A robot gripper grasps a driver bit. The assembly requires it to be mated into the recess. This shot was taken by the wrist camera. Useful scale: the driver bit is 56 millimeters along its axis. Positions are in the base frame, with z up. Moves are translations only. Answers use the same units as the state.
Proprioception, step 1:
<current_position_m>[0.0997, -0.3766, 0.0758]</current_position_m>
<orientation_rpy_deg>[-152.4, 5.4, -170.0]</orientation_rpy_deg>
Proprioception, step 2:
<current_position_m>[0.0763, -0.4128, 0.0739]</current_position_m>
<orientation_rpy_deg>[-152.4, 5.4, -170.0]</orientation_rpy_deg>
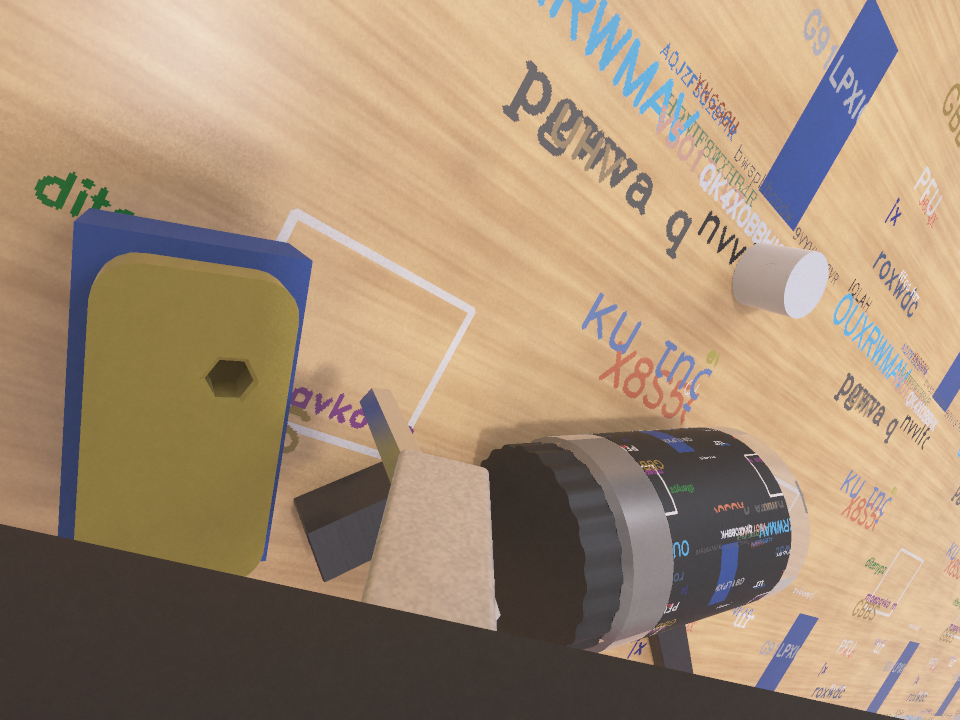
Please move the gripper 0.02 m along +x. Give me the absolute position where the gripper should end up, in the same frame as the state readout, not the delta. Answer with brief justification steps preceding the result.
Now at [0.0763, -0.4128, 0.0739]
Move by [0.0200, 0.0000, 0.0000]
x: 0.0763 + 0.0200 = 0.0963
y: -0.4128 + 0.0000 = -0.4128
z: 0.0739 + 0.0000 = 0.0739
Final answer: [0.0963, -0.4128, 0.0739]
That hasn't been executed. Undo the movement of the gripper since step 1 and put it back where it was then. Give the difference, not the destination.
[0.0234, 0.0362, 0.0019]
